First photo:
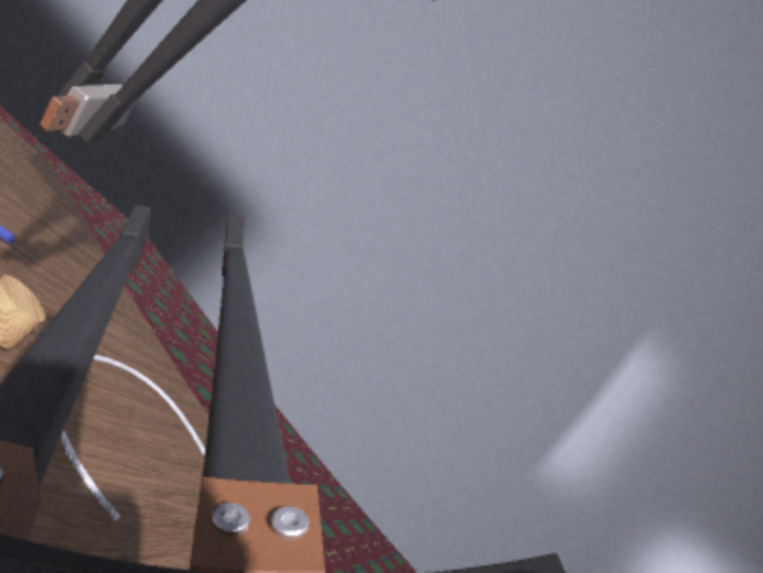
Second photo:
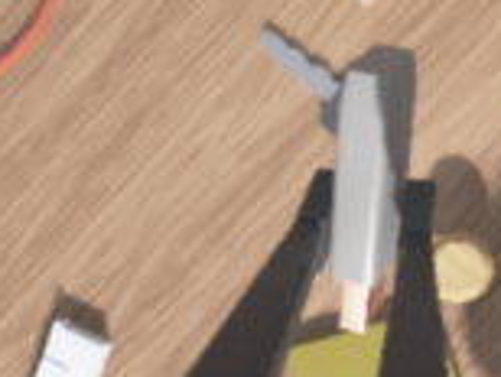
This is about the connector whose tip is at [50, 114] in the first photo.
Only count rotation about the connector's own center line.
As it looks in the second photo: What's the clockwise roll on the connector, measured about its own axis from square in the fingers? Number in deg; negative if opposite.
13
